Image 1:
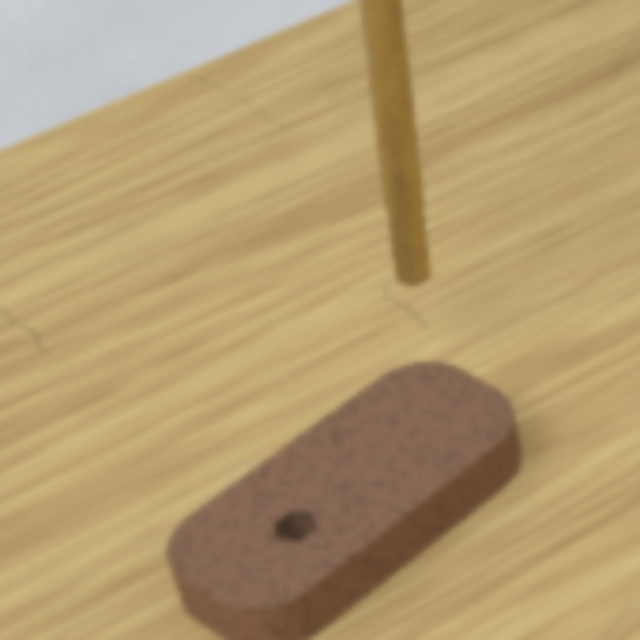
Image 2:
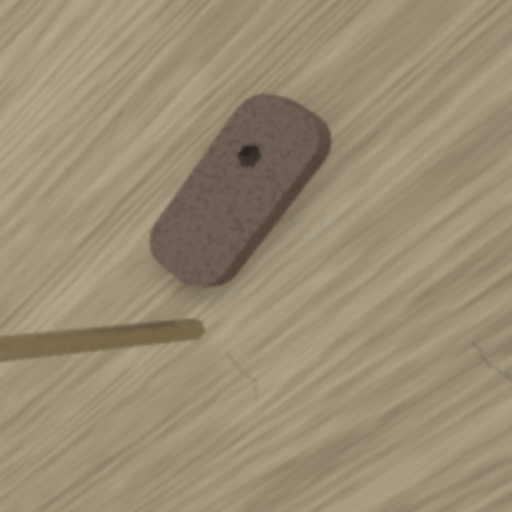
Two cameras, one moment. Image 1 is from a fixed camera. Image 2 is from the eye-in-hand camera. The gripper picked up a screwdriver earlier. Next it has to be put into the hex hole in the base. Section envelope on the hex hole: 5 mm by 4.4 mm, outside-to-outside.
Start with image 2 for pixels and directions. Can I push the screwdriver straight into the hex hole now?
Not yet. Tilt the screwdriver's rear end 3° to the near side, pivoting on its leading end. Turn it 4° counterclockwise, as seen from its rear end. Shift the screwdriver 34.9 mm toward the top of the picture and 6.1 mm to the near side. Then push it straight in.
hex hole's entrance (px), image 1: (295, 526)
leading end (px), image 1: (413, 276)
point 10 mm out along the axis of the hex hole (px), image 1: (276, 455)
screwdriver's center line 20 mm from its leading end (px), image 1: (395, 127)
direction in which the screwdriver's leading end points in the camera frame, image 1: [-0.01, 0.72, 0.70]
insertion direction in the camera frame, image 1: [0.05, 0.70, 0.71]
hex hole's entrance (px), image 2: (249, 155)
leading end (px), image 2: (196, 328)
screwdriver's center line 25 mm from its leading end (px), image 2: (125, 336)
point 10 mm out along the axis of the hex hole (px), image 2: (226, 152)
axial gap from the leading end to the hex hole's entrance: 5.2 mm
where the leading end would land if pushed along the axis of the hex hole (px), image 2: (208, 327)
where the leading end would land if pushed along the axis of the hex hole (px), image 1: (420, 313)
